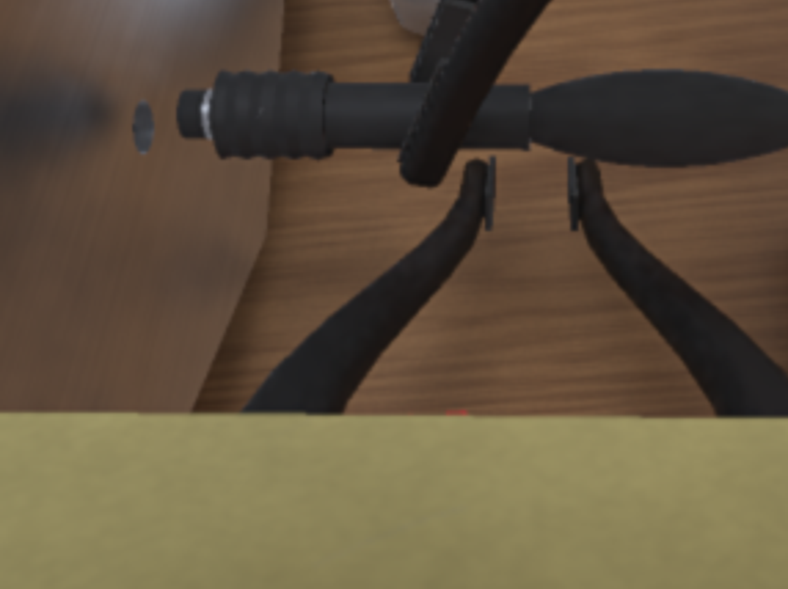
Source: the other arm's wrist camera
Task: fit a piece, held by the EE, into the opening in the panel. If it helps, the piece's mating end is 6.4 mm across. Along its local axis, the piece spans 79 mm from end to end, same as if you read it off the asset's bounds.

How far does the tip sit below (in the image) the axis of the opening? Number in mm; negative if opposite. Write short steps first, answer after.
Tip at [183, 114], opening at [143, 127]
Gap along the axis ≈ 5.2 mm
Pushed straight in, it lands at [144, 114]
Its miss has a component of 13.7 px up in the image
Scale that way ≈ 7.77 px/mm
Offset = 13.7 / 7.77 = 1.8 mm
=> -1.8
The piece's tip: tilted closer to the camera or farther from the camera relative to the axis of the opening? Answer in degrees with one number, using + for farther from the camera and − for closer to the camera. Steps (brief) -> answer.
If it were straight, the piece would be seen about 70° from end-on
It's seen about 73° from end-on
Its back end leans 73 - 70 = 3° farther from the camera, so its tip points closer to the camera
=> -3
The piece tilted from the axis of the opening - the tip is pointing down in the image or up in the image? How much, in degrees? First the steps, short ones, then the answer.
Tip at [183, 114]
50 mm back along its center line: [573, 117]
If it were straight, that would be at [573, 118]
The difference has a component of 0.4 px up in the image
At about 7.9 px/mm, that's 0.4 / 7.9 = 0.1 mm
Its back end leans asin(0.1 / 50) = 0° that way
=> 0°
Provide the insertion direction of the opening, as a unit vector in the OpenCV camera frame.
[-1.00, -0.01, 0.07]
